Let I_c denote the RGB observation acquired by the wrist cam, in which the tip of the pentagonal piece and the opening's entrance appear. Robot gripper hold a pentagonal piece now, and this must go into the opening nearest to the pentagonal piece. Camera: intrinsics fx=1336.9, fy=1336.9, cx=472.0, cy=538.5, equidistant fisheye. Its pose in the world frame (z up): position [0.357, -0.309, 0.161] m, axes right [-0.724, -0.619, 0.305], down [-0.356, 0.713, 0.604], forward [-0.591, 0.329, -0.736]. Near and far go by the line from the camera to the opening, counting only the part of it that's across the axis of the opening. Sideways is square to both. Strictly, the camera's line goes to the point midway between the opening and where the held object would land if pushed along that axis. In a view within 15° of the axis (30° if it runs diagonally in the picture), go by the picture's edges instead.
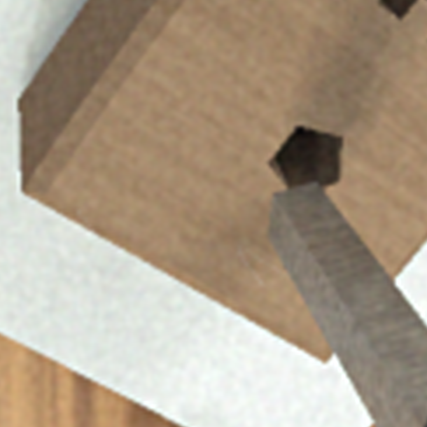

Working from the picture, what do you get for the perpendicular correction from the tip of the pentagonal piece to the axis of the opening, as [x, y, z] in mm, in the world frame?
[0.8, -4.1, 0.0]

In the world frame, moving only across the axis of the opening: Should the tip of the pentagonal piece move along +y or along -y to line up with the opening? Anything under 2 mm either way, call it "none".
-y

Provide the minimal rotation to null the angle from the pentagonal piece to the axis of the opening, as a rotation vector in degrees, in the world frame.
[-6, -5, 0]

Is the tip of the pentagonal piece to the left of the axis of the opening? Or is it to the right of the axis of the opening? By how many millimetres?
3.3 mm left

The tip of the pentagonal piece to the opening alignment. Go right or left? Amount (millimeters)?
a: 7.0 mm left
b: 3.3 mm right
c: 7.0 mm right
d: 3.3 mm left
b

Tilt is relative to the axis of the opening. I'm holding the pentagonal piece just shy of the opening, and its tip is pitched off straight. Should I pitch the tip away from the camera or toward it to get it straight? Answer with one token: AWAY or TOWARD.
TOWARD

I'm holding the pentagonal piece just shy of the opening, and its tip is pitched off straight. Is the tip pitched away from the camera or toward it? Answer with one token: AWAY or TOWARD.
AWAY

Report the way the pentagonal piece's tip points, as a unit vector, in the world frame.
[-0.08, 0.10, -0.99]
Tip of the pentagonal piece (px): (300, 216)
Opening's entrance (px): (308, 161)
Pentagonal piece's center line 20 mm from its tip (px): (345, 283)
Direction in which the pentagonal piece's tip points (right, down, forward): [-0.31, -0.50, 0.81]
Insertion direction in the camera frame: [-0.30, -0.60, 0.74]
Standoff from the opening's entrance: 5.1 mm
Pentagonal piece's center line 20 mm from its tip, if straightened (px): (346, 309)
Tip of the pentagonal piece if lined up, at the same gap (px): (318, 180)
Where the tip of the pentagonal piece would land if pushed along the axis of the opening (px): (291, 196)
